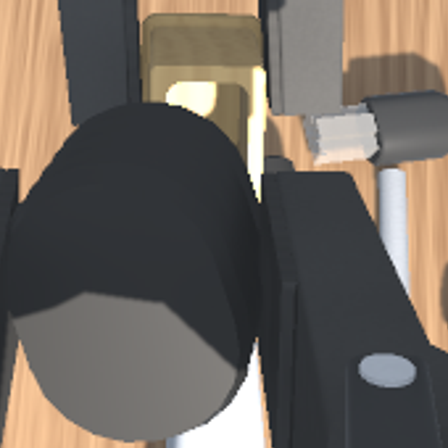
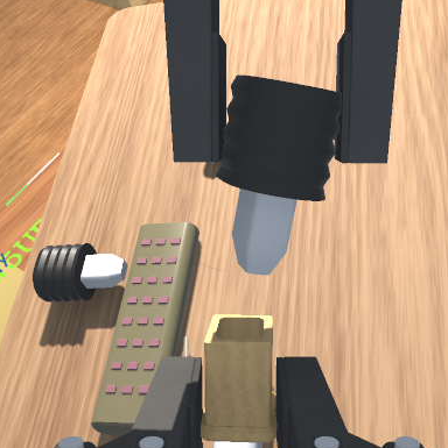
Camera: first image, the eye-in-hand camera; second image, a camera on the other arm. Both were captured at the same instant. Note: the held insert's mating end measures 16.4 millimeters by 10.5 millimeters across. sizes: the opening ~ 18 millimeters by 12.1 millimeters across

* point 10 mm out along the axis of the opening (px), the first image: (209, 165)
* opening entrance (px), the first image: (206, 142)
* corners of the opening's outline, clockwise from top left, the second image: (220, 316), (264, 317), (262, 339), (213, 338)
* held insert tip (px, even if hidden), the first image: (186, 168)
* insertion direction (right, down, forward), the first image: [0.01, -0.19, 0.98]
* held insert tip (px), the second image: (253, 269)
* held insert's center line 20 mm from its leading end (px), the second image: (268, 191)
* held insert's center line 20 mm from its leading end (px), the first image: (161, 223)
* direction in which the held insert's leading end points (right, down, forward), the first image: [0.19, -0.18, 0.97]
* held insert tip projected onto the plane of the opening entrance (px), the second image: (253, 330)
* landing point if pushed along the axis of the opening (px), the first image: (183, 129)
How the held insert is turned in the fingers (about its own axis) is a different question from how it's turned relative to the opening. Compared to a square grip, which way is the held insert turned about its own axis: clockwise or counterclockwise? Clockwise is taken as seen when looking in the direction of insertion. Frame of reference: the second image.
counterclockwise
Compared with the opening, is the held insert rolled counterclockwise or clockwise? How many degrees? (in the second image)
19.0 deg counterclockwise
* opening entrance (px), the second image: (240, 327)
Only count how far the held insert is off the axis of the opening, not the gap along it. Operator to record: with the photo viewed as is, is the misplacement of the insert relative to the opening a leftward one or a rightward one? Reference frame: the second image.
Rightward
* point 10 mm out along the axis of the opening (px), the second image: (240, 290)
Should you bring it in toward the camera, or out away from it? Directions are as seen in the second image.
Out away from it
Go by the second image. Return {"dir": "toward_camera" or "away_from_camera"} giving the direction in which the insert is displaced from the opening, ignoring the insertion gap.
{"dir": "toward_camera"}
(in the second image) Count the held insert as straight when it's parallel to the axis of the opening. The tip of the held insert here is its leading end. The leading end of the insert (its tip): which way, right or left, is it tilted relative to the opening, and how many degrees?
Left, 10.2°
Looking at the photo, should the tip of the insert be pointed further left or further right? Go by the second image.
It should be pointed further right.
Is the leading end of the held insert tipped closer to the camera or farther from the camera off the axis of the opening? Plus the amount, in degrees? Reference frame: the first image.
1.4 deg farther
